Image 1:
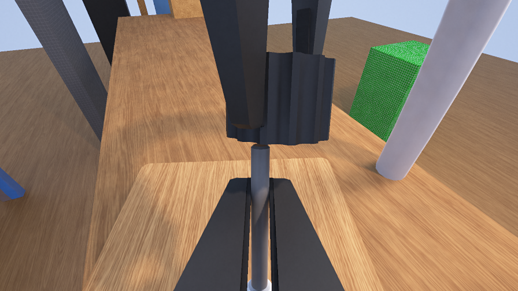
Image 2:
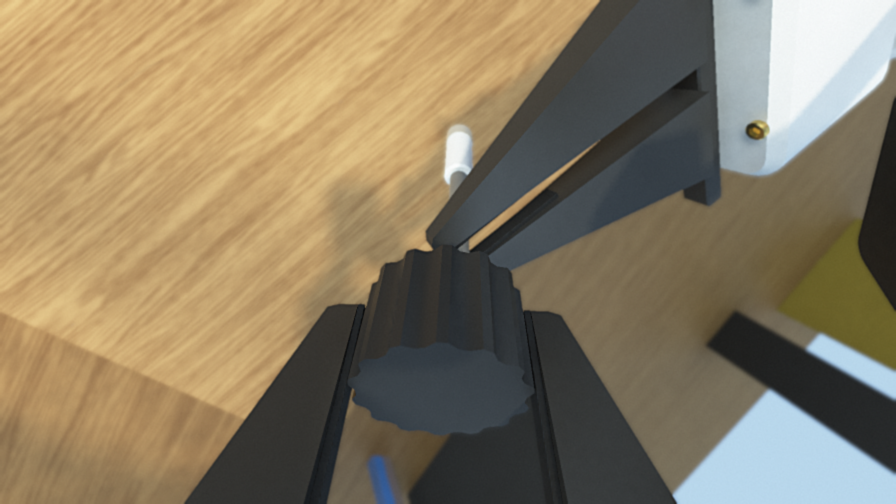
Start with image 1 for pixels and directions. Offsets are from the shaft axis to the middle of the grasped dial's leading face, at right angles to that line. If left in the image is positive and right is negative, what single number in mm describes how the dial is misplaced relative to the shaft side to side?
-4.5 mm
